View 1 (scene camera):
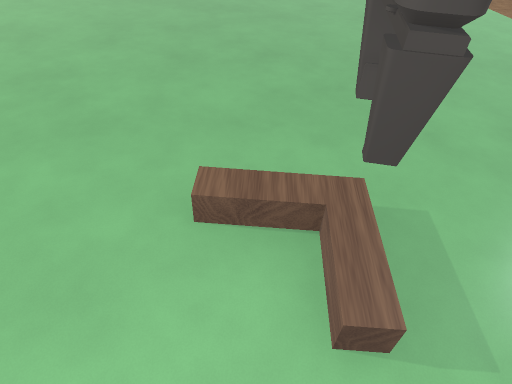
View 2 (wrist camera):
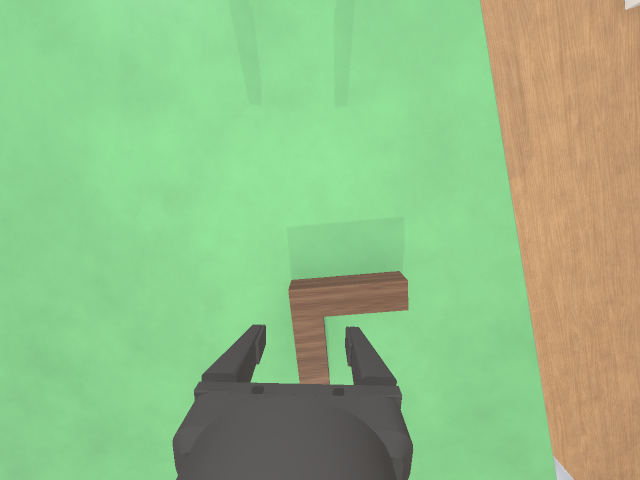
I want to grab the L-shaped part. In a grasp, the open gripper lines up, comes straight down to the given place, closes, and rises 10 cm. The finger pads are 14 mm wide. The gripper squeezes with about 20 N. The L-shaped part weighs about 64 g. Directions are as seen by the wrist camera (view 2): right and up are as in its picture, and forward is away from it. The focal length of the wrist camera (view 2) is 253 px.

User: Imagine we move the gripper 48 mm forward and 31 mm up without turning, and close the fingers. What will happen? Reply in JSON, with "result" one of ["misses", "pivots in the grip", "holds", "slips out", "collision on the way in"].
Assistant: {"result": "collision on the way in"}

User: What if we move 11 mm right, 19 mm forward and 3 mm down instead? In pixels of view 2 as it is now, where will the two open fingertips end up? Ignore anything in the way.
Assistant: (286, 328) and (357, 329)
